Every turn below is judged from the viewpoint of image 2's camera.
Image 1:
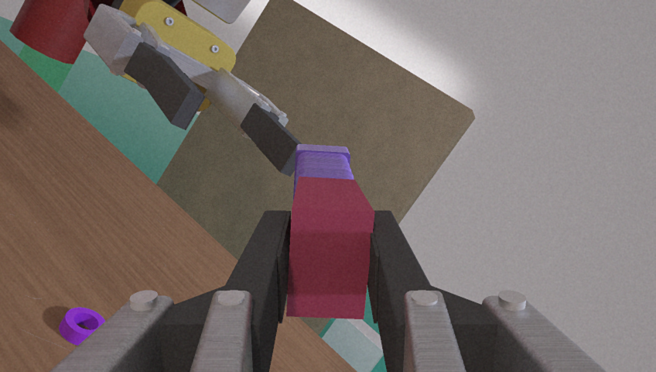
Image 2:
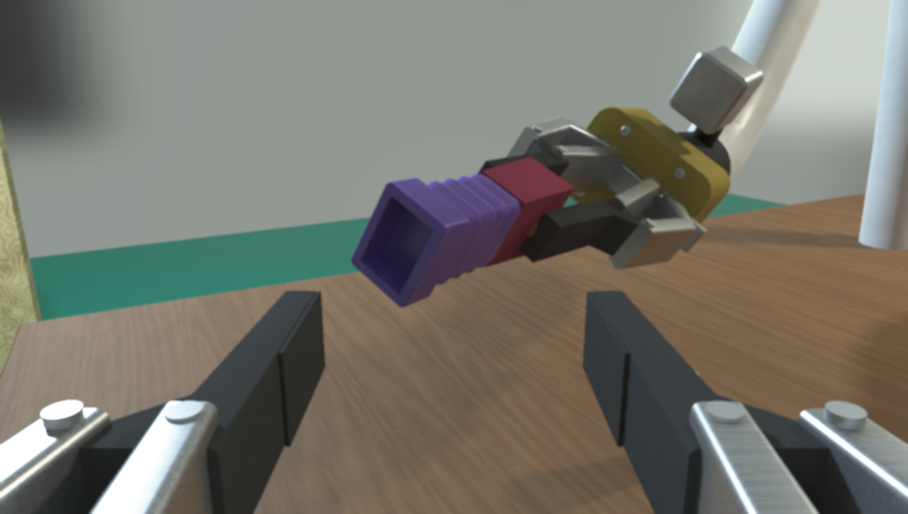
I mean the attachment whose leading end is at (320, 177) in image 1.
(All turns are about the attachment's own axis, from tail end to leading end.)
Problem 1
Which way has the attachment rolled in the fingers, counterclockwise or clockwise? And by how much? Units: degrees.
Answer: 4 deg counterclockwise
